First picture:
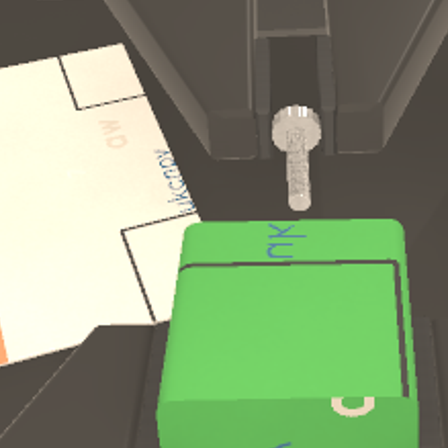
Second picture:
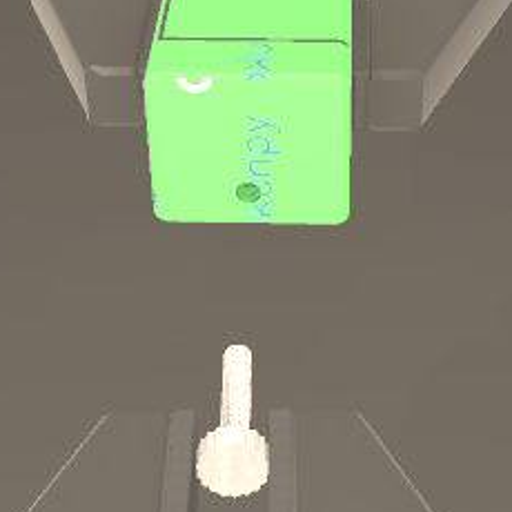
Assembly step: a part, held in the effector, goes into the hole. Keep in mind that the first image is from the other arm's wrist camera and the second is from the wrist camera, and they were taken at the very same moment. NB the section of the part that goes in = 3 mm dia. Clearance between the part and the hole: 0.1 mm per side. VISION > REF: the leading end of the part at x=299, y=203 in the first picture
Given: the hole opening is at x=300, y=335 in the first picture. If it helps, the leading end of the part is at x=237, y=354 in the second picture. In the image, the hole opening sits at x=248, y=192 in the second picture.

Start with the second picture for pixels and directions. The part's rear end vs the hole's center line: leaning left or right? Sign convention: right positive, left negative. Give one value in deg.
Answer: 2
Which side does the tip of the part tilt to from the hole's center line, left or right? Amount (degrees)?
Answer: 2° left
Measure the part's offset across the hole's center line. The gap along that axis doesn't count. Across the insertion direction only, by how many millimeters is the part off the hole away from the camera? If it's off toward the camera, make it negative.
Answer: +1.0 mm
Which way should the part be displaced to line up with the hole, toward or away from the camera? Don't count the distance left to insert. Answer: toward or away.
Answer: toward
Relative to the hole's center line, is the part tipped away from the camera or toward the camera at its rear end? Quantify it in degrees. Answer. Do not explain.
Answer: 5° toward
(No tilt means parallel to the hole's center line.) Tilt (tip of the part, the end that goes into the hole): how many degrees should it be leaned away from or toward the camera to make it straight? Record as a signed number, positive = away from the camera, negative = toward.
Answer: -5°
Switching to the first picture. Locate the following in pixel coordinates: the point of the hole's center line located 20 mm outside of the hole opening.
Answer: x=302, y=227
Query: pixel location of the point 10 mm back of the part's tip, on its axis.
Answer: x=297, y=155
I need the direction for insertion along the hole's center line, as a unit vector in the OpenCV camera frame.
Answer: [0.00, 0.48, -0.88]
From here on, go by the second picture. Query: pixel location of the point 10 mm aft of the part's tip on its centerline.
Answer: x=235, y=419
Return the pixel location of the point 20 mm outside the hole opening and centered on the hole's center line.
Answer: x=236, y=306
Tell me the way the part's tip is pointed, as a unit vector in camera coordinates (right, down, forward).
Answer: [-0.01, -0.48, 0.88]
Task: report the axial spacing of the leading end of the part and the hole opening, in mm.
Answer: 26.4
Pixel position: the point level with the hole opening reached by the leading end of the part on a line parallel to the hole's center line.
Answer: x=253, y=199
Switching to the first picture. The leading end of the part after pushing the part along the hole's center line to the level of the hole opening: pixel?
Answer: x=295, y=342
